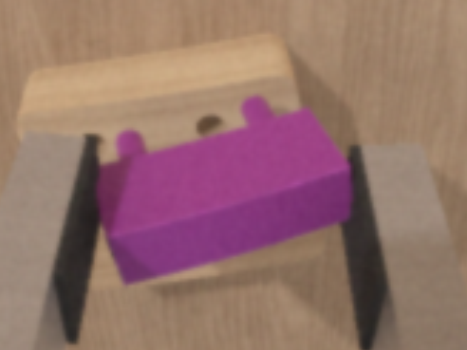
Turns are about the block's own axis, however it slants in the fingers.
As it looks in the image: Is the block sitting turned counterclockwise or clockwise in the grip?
Counterclockwise
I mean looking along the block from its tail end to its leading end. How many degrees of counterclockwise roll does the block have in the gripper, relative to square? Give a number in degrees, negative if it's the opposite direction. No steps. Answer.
13
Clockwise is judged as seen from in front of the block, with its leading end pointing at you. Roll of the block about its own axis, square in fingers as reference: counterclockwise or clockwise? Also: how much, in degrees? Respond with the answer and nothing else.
13 deg clockwise
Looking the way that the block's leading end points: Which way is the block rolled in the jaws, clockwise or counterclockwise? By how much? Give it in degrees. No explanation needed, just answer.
13 deg counterclockwise
